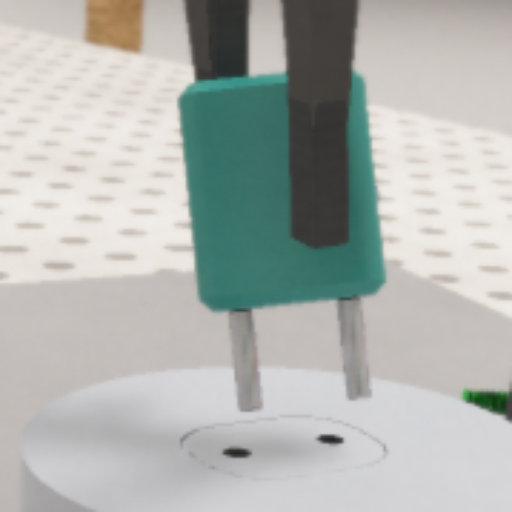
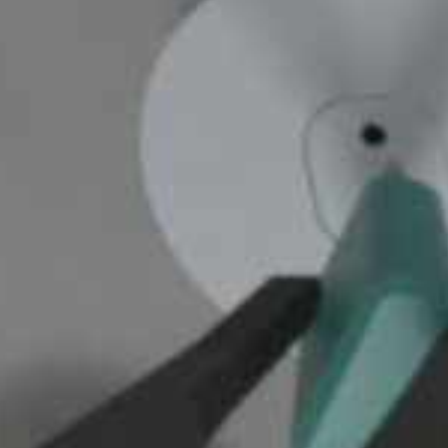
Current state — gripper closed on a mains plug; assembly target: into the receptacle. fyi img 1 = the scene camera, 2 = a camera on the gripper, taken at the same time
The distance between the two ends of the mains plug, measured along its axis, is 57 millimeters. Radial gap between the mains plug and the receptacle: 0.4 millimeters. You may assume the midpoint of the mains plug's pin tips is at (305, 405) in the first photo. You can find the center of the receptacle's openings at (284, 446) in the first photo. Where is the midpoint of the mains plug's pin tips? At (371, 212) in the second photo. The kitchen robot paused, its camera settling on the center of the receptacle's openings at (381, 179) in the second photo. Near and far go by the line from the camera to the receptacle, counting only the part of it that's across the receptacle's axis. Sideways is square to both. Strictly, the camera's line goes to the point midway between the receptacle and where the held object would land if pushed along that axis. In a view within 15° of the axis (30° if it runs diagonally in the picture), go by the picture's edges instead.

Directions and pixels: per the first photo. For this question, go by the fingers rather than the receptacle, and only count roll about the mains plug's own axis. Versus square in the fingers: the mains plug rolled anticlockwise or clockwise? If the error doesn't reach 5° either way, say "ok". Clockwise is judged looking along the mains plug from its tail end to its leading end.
clockwise
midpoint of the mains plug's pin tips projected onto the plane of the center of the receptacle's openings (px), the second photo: (384, 197)
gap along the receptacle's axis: 7 mm
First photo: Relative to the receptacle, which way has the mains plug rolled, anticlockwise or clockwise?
clockwise
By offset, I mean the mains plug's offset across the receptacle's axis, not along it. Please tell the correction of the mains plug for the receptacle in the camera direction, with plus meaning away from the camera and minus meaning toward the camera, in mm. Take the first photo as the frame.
-2 mm
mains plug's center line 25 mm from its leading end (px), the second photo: (373, 275)
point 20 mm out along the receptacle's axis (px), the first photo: (291, 335)
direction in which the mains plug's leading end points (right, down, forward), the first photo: [0.11, 0.99, -0.02]
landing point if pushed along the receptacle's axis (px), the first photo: (302, 443)
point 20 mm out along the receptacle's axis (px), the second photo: (341, 226)
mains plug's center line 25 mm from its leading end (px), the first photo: (289, 262)
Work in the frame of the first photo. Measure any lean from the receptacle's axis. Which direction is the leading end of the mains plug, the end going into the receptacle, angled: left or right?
right
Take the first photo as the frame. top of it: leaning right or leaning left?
left
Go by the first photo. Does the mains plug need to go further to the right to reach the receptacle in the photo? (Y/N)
N
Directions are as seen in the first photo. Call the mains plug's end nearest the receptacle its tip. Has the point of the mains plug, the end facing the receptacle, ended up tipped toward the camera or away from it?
Toward the camera
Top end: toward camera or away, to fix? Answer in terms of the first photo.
toward
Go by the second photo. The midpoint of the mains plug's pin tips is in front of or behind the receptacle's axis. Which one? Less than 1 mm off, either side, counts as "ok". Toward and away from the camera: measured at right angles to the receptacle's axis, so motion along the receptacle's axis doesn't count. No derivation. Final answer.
behind
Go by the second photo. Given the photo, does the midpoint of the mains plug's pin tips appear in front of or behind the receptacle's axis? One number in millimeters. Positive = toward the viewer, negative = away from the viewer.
-3
